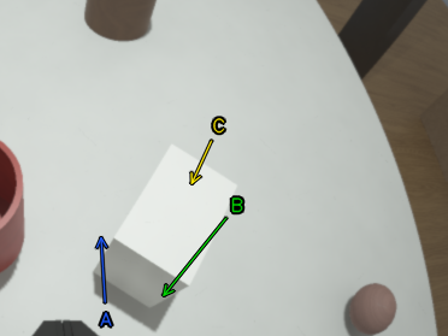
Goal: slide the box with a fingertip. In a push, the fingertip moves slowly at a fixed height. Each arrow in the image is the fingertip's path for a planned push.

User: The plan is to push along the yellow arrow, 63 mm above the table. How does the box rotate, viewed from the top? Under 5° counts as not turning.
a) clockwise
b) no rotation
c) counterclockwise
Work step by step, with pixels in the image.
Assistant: The push goes from (211, 140) to (191, 183).
In the image, it goes mostly down.
The center of mass is at (161, 232). Projected to the push's height, it's at (174, 217).
The push's line passes through the center of mass.
Pushing down, through the center of mass, slides it with almost no turn.
Answer: b
